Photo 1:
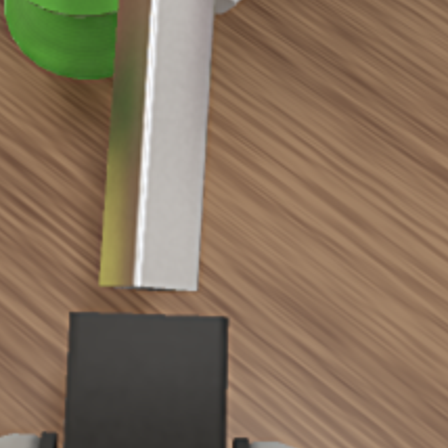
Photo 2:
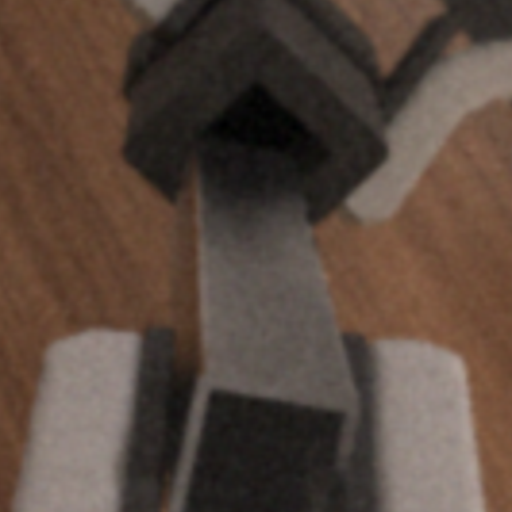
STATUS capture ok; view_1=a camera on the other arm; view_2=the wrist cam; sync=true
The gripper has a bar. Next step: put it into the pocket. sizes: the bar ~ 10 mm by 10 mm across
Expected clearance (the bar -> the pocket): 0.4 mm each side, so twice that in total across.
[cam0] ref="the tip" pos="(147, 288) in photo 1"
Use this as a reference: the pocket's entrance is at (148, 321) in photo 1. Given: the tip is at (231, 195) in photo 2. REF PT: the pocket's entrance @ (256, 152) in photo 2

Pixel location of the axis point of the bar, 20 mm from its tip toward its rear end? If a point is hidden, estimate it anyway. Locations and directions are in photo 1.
(157, 141)

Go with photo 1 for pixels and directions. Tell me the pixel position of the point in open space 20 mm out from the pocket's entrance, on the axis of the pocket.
(153, 170)

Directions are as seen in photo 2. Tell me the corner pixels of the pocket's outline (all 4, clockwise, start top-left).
(177, 152), (257, 78), (334, 153), (254, 226)

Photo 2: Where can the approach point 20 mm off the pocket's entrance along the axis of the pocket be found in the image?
(258, 230)

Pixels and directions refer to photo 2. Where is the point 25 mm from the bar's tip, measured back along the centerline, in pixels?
(242, 283)

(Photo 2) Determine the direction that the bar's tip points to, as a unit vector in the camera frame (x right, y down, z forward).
[-0.07, -0.14, 0.99]

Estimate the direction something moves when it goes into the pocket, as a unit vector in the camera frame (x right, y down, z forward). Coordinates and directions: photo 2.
[-0.04, -0.21, 0.98]

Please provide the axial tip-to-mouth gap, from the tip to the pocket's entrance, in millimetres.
5

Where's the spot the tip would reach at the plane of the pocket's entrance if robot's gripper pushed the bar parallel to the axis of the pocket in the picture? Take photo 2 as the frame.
(231, 178)

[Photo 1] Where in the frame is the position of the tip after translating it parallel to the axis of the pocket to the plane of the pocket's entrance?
(146, 323)

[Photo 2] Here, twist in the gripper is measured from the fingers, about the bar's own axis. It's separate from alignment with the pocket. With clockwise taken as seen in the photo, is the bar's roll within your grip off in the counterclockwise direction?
No

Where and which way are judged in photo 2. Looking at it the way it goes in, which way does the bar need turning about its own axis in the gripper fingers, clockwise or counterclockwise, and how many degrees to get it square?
10° counterclockwise

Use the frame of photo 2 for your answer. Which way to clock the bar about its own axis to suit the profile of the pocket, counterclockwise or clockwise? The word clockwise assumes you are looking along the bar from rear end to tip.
clockwise

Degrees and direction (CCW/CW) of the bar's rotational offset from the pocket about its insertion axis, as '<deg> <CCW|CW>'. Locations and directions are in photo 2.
33 CCW

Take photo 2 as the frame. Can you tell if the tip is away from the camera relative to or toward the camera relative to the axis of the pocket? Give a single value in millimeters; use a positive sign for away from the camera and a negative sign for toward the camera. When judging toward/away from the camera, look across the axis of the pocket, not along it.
3

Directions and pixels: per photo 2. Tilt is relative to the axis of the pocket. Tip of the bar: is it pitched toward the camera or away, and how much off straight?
Away, 4°

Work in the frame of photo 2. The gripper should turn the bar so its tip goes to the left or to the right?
So the tip goes to the right.

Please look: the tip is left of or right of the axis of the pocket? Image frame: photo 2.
left

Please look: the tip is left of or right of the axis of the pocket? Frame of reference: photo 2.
left

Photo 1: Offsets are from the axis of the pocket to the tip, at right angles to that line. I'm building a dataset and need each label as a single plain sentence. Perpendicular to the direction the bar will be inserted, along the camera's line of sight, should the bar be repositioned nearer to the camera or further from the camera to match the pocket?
It should be repositioned nearer to the camera.

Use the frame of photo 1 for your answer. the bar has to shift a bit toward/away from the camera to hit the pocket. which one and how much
toward, 4 mm

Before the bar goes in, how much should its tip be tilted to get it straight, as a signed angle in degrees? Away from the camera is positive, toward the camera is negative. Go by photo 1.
-5°
